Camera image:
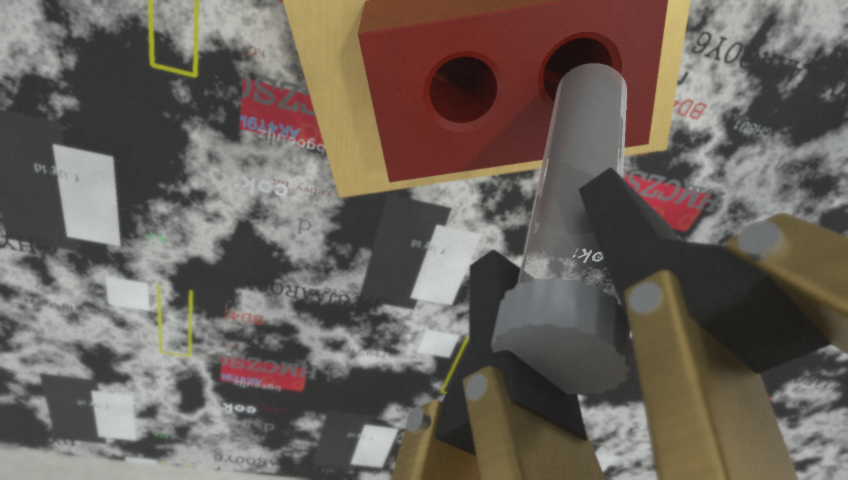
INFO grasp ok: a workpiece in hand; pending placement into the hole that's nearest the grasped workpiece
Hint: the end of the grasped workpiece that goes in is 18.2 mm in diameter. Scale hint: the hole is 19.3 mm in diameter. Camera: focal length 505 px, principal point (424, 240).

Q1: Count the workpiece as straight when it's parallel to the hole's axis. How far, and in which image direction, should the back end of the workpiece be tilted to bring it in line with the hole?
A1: 19° to the right
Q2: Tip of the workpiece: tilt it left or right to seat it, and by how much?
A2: Left by 19°
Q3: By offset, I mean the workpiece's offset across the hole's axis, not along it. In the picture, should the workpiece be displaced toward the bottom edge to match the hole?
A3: No
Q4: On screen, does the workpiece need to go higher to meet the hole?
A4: Yes
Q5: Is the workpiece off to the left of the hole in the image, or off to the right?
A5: It's off to the right.
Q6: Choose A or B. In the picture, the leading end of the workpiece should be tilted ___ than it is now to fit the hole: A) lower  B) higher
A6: A
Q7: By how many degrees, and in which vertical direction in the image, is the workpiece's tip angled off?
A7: 12° up
